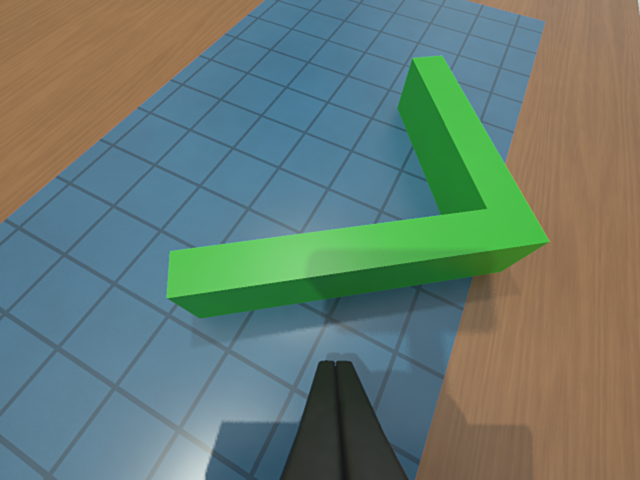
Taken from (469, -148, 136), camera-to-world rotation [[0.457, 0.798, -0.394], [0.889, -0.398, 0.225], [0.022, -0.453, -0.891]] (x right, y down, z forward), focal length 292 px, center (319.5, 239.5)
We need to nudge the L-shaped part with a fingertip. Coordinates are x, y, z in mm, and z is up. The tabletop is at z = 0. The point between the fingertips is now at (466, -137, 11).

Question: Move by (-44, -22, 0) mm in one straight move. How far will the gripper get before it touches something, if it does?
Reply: About 38 mm
